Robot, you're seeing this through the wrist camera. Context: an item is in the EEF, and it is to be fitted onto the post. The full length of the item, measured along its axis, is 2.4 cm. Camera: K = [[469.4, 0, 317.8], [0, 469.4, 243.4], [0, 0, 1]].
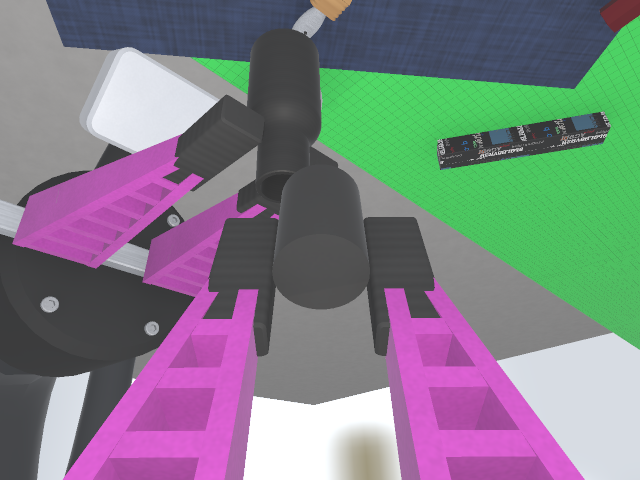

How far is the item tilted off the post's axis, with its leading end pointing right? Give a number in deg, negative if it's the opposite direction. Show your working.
Leading end at (320, 199)
20 mm back along its center line: (321, 257)
If it were straight, that would be at (323, 286)
The difference has a component of 3.8 px left
At about 5.51 px/mm, that's 3.8 / 5.51 = 0.7 mm
Its rear end leans asin(0.7 / 20) = 2° that way, so its leading end points right
Answer: +2

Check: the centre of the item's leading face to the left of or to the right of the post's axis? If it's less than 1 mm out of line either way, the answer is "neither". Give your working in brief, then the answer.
Leading end at (320, 199), post at (283, 188)
Gap along the axis ≈ 3.3 mm
Pushed straight on, it lands at (320, 186)
Its miss has a component of 37.3 px right
Scale that way ≈ 4.7 px/mm
Offset = 37.3 / 4.7 = 7.9 mm
Answer: right

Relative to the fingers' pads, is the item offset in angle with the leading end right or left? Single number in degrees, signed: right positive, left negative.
0

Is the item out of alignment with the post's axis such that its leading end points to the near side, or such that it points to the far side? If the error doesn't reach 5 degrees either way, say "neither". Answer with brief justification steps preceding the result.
If it were straight, the item would be seen about 55° from end-on
It's seen about 31° from end-on
Its rear end leans 55 - 31 = 24° to the near side, so its leading end points to the far side
Answer: far side

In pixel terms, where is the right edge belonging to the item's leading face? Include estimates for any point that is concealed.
(359, 199)

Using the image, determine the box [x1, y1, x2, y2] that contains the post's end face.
[255, 170, 310, 204]

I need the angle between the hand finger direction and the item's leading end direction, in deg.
0 degrees

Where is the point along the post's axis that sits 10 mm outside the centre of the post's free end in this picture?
(282, 228)

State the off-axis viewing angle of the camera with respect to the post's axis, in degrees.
53 degrees
